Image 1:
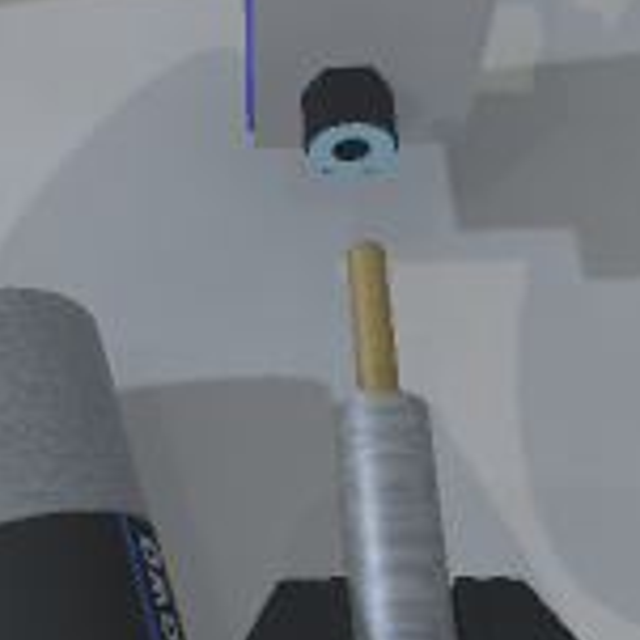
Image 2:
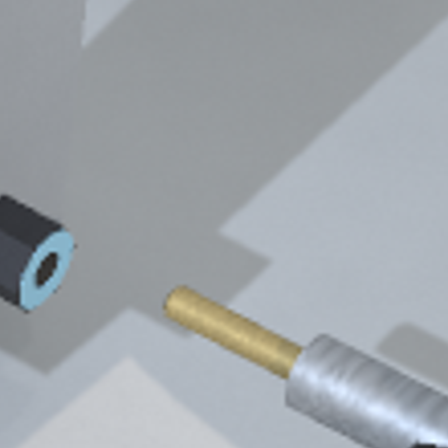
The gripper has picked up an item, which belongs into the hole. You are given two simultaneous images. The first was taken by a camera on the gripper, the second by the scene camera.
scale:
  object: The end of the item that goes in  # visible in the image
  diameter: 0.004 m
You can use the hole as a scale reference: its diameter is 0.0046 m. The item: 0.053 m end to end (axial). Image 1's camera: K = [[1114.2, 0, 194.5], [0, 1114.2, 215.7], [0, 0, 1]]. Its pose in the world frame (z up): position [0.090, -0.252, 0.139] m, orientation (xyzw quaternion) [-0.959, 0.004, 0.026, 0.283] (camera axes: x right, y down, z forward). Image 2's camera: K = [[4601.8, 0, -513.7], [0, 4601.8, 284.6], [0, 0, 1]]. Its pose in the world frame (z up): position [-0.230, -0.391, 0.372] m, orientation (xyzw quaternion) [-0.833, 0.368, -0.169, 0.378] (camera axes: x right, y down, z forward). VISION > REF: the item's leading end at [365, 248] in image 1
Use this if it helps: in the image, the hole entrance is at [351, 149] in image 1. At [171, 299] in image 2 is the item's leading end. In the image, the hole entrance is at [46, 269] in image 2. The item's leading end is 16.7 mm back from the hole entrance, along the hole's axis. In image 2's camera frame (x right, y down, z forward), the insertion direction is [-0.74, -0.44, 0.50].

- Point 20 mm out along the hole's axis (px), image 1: [364, 302]
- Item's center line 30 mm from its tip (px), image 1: [392, 535]
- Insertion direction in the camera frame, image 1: [0.01, -0.84, 0.54]
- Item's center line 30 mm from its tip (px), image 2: [402, 419]
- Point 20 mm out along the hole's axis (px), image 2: [191, 350]
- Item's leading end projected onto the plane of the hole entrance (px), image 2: [49, 233]
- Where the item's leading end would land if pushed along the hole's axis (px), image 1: [353, 120]

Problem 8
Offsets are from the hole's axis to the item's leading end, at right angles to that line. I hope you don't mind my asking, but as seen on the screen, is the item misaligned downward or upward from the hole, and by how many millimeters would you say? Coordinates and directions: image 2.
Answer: Upward, 4 mm

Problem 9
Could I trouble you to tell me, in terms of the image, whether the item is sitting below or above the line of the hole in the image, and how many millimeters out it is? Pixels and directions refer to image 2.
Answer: Above, 4 mm

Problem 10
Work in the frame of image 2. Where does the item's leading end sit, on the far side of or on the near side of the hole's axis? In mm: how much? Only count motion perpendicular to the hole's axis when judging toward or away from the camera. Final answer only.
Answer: Near side, 4 mm

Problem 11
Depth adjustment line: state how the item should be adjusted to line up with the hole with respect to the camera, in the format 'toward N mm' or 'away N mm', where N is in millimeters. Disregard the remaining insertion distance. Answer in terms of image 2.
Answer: away 4 mm

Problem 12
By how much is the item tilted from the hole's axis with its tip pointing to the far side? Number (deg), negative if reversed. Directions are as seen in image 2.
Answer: 1

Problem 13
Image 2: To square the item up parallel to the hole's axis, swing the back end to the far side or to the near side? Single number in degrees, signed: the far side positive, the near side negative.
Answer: 1

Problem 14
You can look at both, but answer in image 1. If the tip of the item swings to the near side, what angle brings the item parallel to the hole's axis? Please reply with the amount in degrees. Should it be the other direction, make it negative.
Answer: 1
